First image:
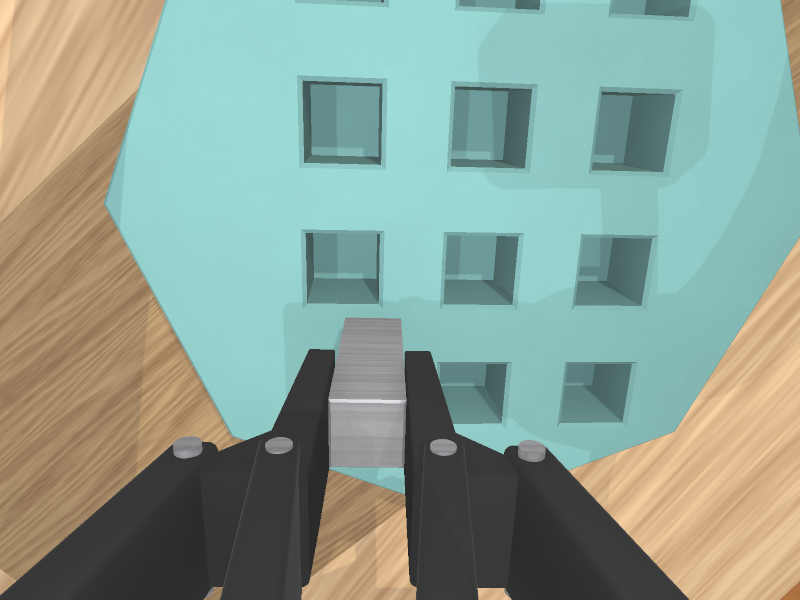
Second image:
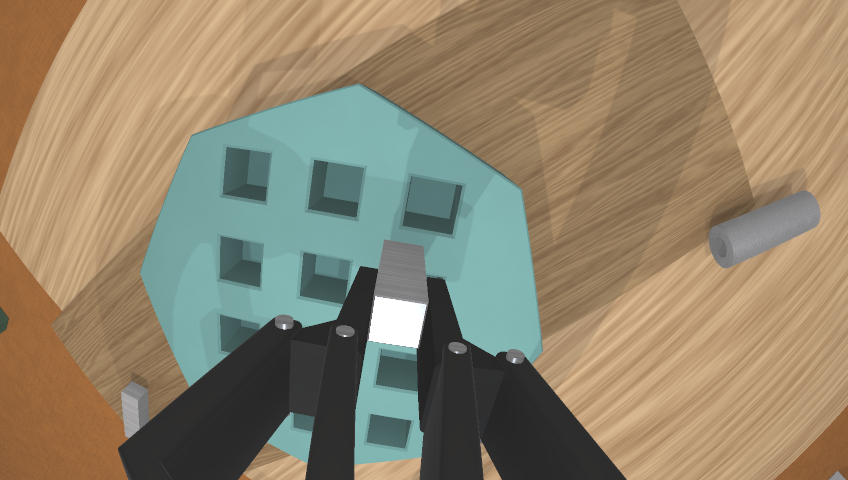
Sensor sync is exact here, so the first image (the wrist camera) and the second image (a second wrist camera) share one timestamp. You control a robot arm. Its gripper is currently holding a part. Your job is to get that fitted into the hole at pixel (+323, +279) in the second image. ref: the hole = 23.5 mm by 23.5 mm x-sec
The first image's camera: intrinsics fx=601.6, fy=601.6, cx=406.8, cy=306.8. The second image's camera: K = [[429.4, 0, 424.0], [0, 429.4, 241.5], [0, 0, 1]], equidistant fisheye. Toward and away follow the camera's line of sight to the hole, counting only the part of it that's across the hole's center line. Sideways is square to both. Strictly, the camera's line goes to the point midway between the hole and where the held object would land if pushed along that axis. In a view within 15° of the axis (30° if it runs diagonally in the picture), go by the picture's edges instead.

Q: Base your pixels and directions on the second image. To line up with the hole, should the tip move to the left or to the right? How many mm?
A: Left, 29.4 mm
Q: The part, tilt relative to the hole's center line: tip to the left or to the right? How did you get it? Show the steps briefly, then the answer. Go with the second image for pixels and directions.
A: Tip at (400,260)
50 mm back along its center line: (397,312)
If it were straight, that would be at (391,310)
The difference has a component of 6.7 px to the right
At about 2.98 px/mm, that's 6.7 / 2.98 = 2.2 mm
Its rear end leans asin(2.2 / 50) = 3° that way, so its tip points to the left
So: Left
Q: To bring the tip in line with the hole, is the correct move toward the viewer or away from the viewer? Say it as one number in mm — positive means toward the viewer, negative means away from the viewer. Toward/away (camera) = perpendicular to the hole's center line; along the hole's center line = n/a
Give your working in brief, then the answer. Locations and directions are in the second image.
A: The second image: tip at (400,260), hole at (323,279)
The first image: tip at (372,343), hole at (481,272)
Let g be the gap along the axis, d the offset away from the second image's camera, and s the offset to the right in the second image
s ≈ 29.4 mm
In the second image it looks -25.0 mm out along the axis: 0.44 g + 0.89 d - 0.14 s = -25.0
In the first image it looks -1.9 mm out along the axis: 0.32 g - 0.58 d - 0.75 s = -1.9
Solving: g = 10.8 mm, d = -28.8 mm
So: -28.8
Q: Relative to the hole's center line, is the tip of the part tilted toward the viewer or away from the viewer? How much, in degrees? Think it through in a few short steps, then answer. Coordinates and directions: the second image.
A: Tip at (400,260)
50 mm back along its center line: (397,312)
If it were straight, that would be at (391,310)
The difference has a component of 0.1 px toward the viewer
At about 2.69 px/mm, that's 0.1 / 2.69 = 0.0 mm
Its rear end leans asin(0.0 / 50) = 0° that way
So: 0°
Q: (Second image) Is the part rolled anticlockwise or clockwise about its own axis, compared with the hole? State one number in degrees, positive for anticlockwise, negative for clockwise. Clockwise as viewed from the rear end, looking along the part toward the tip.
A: 0
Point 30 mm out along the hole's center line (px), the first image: (501,299)
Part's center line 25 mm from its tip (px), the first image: (370,376)
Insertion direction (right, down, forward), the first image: [-0.07, -0.32, 0.95]
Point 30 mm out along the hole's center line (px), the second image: (307,306)
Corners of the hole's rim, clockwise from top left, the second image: (302,253), (349,261), (344,305), (299,296)
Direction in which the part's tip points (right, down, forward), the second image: [-0.03, -0.31, 0.95]
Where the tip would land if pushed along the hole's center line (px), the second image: (402,252)
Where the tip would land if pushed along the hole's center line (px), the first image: (372,331)
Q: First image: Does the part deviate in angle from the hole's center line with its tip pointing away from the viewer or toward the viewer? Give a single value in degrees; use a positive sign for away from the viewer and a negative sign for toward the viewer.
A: 1
